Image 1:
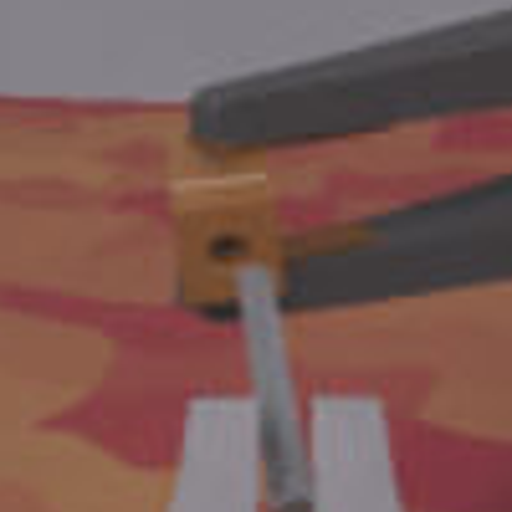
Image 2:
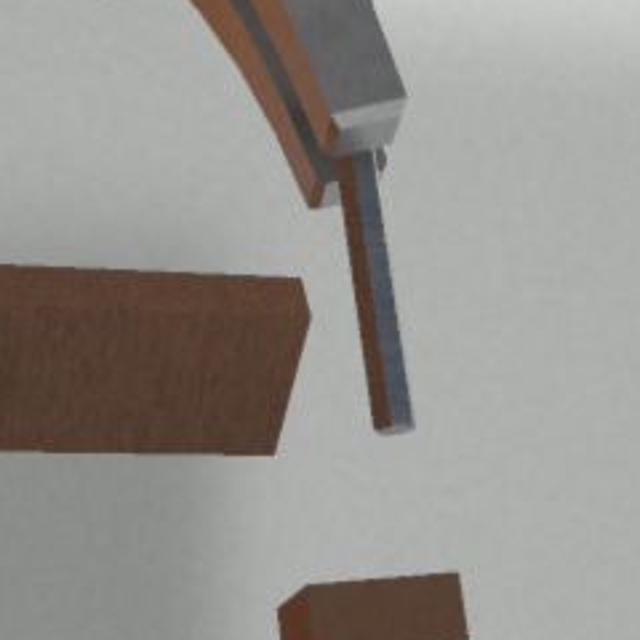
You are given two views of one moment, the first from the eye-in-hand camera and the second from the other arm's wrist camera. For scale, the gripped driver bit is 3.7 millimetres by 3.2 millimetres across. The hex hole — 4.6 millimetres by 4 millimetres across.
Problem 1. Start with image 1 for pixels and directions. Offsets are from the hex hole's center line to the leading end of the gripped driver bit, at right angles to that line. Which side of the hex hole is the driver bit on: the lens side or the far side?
the lens side
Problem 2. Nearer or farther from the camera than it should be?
nearer
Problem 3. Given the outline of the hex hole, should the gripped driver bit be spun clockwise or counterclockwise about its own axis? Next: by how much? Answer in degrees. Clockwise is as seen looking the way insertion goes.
Hard to tell from this view: somewhere between 35° clockwise and 1° counterclockwise. A closer look or another angle would help.
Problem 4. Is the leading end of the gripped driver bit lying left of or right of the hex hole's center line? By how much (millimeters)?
right, 2.2 mm
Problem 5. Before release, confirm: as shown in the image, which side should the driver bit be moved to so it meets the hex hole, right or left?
Left
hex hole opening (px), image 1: (229, 254)
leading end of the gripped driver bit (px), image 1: (255, 279)
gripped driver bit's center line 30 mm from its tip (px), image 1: (288, 474)
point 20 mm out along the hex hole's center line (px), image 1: (242, 357)
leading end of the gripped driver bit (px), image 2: (395, 430)
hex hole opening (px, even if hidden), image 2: (364, 590)
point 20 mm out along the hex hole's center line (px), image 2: (331, 347)
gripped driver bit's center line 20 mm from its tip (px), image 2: (361, 199)
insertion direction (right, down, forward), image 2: [0.11, 0.95, -0.29]
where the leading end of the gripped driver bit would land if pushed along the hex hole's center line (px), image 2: (417, 581)
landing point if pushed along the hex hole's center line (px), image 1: (246, 222)
